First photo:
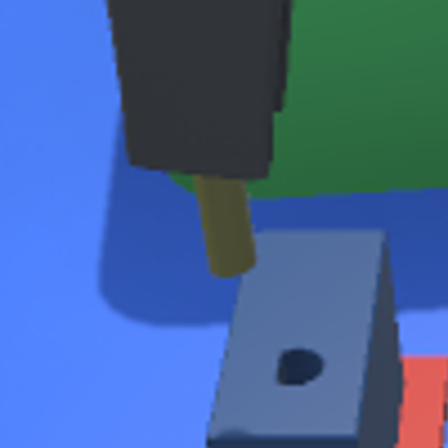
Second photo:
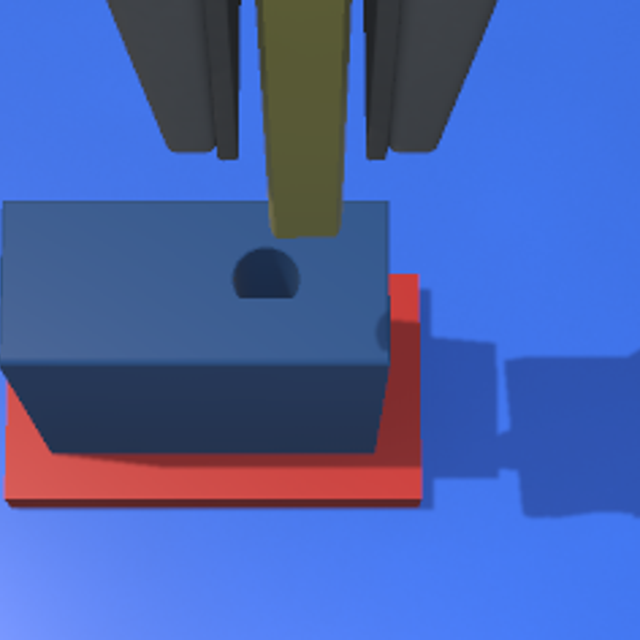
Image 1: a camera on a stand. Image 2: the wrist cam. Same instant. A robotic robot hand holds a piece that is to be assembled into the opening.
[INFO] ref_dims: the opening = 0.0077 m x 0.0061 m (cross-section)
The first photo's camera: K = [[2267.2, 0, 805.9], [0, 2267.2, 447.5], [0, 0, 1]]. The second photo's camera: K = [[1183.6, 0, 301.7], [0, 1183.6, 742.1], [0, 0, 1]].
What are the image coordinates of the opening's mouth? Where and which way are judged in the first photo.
(295, 366)
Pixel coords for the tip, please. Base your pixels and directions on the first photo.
(229, 260)
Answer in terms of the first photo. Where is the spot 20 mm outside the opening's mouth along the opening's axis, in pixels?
(276, 250)
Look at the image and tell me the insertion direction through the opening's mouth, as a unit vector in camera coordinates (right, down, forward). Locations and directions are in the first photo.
[-0.03, 0.74, 0.68]
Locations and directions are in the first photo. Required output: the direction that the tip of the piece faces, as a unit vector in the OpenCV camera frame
[-0.04, 0.74, 0.67]
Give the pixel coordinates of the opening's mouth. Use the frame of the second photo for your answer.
(266, 278)
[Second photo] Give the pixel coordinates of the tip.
(305, 218)
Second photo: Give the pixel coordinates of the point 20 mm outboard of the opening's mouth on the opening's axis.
(260, 178)
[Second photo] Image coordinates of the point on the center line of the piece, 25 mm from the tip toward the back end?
(303, 34)
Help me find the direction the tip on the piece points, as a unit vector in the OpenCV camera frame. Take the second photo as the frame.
[0.01, 0.12, 0.99]
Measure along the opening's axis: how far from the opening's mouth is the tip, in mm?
21.9 mm
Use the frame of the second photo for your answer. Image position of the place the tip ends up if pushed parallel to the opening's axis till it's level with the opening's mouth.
(305, 322)
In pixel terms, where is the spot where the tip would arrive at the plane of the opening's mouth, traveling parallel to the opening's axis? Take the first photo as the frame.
(252, 388)
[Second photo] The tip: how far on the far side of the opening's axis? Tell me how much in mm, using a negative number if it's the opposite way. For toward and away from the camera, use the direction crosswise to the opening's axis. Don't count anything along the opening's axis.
-5.4
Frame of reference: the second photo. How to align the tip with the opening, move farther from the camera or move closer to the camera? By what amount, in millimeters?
farther, 5.4 mm
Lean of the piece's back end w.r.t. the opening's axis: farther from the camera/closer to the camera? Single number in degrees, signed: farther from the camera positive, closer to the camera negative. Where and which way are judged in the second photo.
+1
